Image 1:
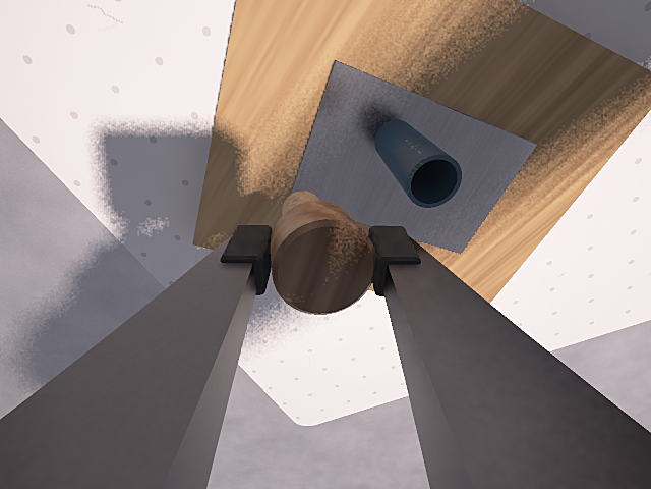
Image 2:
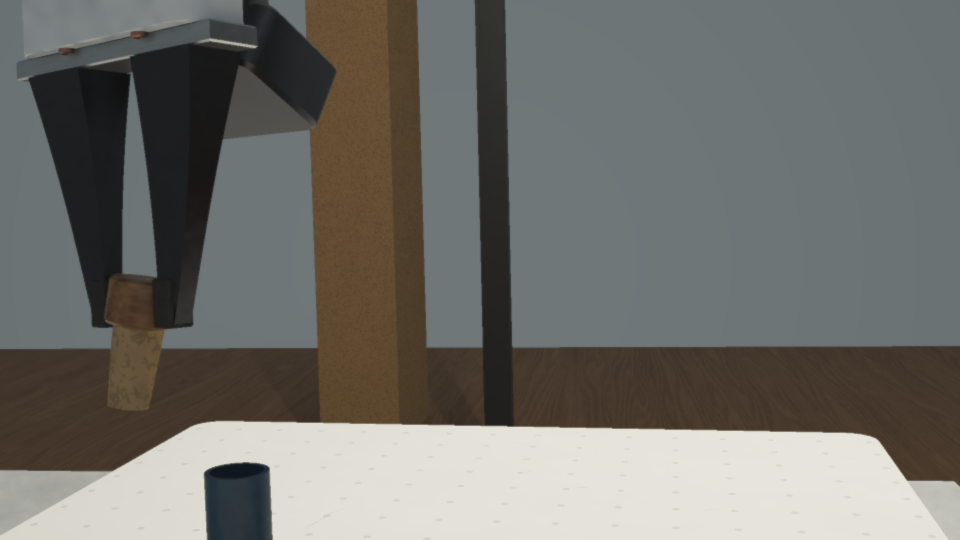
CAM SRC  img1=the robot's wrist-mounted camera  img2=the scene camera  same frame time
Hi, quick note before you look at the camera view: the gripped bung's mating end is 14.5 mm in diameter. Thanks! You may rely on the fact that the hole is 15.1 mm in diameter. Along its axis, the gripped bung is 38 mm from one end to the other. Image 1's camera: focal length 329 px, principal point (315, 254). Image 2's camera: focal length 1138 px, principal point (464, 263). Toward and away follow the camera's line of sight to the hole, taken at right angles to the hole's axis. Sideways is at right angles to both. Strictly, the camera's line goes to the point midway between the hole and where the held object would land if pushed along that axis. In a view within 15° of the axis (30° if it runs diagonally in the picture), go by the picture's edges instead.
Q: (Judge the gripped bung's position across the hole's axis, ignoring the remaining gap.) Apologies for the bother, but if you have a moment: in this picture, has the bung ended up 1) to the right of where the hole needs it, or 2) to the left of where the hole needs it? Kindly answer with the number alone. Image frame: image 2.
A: 2
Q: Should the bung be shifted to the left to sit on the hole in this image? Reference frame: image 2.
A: No
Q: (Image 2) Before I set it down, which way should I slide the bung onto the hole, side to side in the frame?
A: Right
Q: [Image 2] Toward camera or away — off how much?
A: 32 mm away from the camera.
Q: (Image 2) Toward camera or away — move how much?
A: 32 mm toward the camera.
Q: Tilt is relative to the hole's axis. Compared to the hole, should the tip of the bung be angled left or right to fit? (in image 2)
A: Right.
